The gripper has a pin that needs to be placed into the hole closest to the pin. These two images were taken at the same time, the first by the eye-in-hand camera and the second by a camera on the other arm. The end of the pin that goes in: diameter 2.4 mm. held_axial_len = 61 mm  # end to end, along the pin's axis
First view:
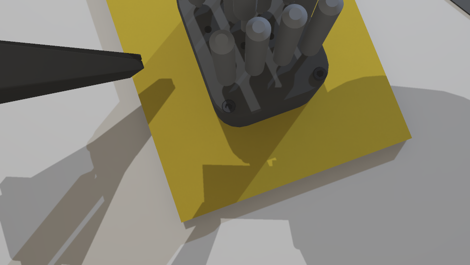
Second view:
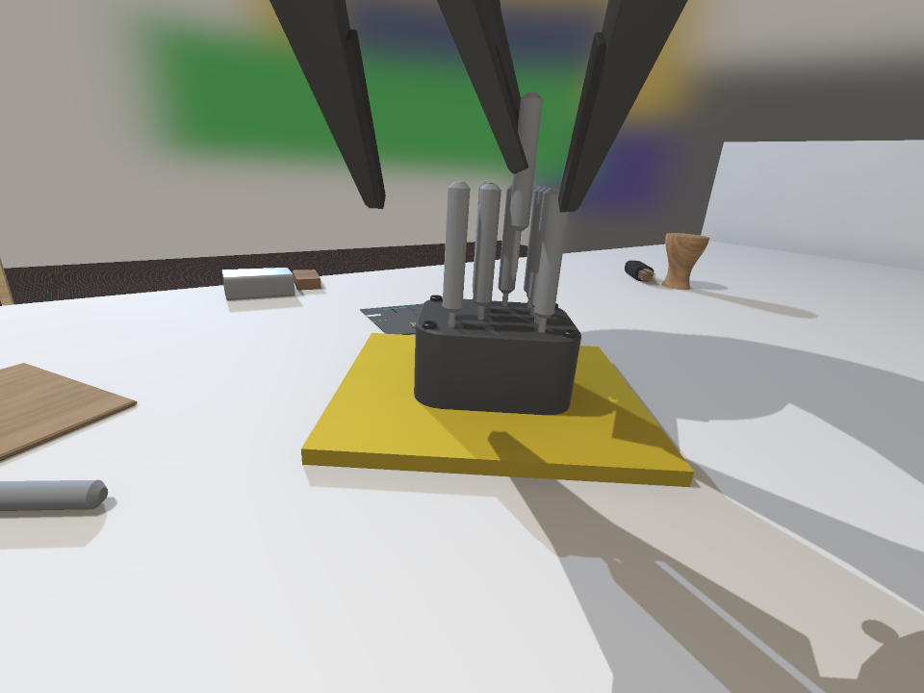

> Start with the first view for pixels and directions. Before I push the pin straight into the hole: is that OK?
Yes. It's lined up and straight, so guide it straight in.
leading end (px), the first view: [244, 31]
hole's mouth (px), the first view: [244, 45]
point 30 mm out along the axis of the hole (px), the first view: [244, 16]
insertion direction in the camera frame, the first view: [0.01, 0.13, 0.99]
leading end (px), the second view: [512, 280]
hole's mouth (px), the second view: [509, 320]
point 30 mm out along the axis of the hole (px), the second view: [517, 241]
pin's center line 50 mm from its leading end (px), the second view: [528, 132]
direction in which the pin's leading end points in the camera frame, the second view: [-0.06, 0.93, 0.36]
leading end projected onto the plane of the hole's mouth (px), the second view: [508, 320]
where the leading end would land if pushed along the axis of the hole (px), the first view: [244, 45]
